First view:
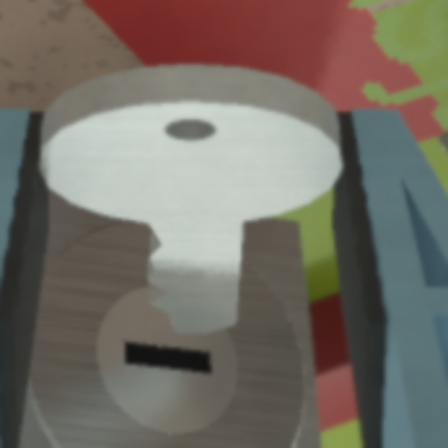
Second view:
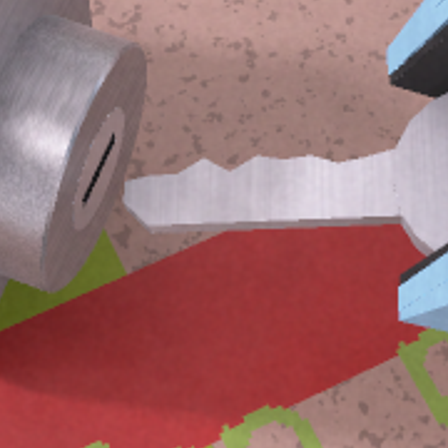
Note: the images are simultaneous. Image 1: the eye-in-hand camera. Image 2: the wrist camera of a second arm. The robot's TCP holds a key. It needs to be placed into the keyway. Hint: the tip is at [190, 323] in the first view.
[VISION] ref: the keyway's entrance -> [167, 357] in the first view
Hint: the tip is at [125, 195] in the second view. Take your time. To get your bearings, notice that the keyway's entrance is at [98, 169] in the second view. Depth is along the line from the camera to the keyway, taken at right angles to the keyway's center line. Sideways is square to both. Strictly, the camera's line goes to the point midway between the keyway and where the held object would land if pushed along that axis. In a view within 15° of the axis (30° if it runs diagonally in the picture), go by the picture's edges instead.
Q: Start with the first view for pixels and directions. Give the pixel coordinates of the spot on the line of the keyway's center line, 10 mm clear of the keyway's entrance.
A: [201, 311]

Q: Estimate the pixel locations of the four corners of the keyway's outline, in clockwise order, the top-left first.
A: [123, 340], [210, 351], [211, 374], [123, 364]

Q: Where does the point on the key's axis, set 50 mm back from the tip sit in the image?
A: [190, 108]

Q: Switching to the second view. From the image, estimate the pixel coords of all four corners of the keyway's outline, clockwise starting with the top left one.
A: [113, 131], [114, 140], [83, 208], [81, 199]

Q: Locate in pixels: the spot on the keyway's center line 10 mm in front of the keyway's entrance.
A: [179, 197]

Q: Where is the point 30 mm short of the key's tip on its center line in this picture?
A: [389, 184]

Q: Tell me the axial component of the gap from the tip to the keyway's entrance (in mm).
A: 4 mm

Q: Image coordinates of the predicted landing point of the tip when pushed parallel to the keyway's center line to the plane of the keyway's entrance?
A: [95, 185]

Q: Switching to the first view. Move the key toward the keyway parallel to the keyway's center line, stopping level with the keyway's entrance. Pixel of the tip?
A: [178, 340]

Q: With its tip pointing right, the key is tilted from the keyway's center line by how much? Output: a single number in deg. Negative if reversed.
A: 11

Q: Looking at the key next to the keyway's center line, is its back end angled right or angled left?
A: Left

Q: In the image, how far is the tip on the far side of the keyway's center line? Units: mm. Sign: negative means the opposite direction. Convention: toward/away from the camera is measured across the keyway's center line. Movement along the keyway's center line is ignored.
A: 2

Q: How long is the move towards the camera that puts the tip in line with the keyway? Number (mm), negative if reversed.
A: 2

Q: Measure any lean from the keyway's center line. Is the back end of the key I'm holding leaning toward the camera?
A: Yes.

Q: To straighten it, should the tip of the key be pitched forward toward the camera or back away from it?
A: The tip should be pitched forward toward the camera.
